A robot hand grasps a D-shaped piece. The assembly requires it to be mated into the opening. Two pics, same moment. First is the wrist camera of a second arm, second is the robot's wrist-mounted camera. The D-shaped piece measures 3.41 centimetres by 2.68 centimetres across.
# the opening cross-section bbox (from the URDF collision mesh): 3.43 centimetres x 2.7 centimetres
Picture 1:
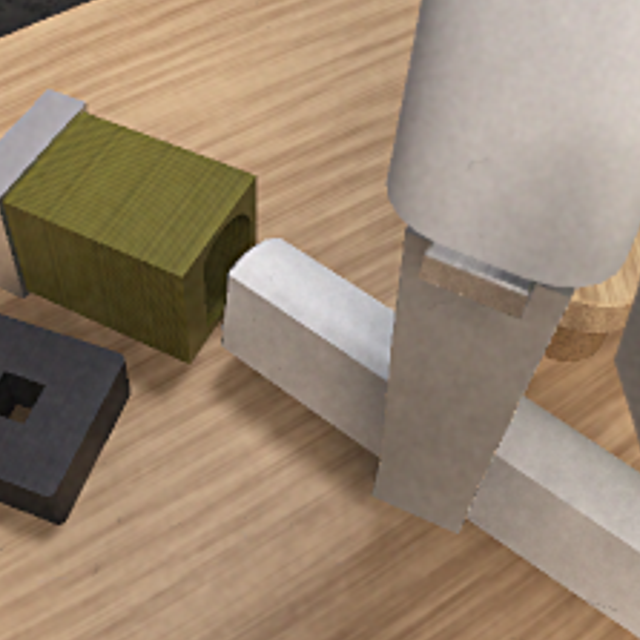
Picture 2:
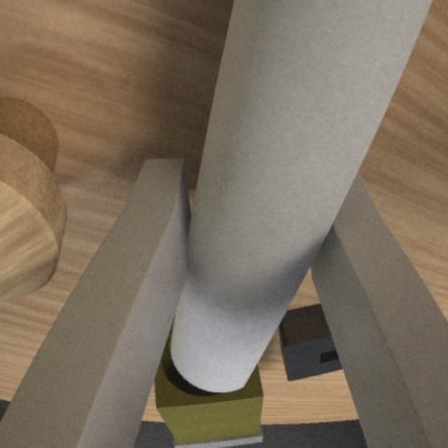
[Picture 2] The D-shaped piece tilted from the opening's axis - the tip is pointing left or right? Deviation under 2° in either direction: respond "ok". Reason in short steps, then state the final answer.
Tip at [216, 350]
50 mm back along its center line: [247, 266]
If it were straight, that would be at [207, 268]
The difference has a component of 40.1 px right
At about 3.73 px/mm, that's 40.1 / 3.73 = 10.8 mm
Its back end leans asin(10.8 / 50) = 12° that way, so its tip points left
=> left
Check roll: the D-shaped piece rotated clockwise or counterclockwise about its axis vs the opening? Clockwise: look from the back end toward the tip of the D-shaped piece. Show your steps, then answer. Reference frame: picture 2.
Across its tip, its midline runs from [183, 346] to [250, 353]
Matched to the opening, that would run from [183, 351] to [249, 349]
So it's rolled about 8° clockwise
=> clockwise
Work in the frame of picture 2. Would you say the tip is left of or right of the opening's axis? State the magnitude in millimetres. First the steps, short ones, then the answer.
Tip at [216, 350], opening at [204, 355]
Gap along the axis ≈ 10.1 mm
Pushed straight in, it lands at [218, 361]
Its miss has a component of 13.0 px right
Scale that way ≈ 2.57 px/mm
Offset = 13.0 / 2.57 = 5.1 mm
=> right, 5.1 mm
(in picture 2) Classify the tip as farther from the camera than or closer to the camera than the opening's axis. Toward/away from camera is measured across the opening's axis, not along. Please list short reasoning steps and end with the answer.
Picture 2: tip at [216, 350], opening at [204, 355]
Picture 1: tip at [246, 291], opening at [222, 271]
Let g be the gap along the axis, d the offset away from picture 2's camera, and s the offset to the right in picture 2
s ≈ 5.0 mm
In picture 2 it looks 1.0 mm out along the axis: 0.43 g + 0.9 d - 0.03 s = 1.0
In picture 1 it looks 7.8 mm out along the axis: 0.95 g + 0.27 d - 0.17 s = 7.8
Solving: g = 10.1 mm, d = -3.6 mm
=> closer
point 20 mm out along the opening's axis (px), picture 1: [287, 298]
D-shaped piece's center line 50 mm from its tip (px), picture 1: [396, 392]
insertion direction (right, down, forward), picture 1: [-0.89, -0.38, 0.26]
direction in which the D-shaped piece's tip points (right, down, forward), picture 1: [-0.77, -0.52, 0.36]
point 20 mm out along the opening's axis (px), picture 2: [199, 331]
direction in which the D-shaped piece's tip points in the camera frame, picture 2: [-0.21, 0.72, 0.66]
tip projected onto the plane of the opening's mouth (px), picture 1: [213, 277]
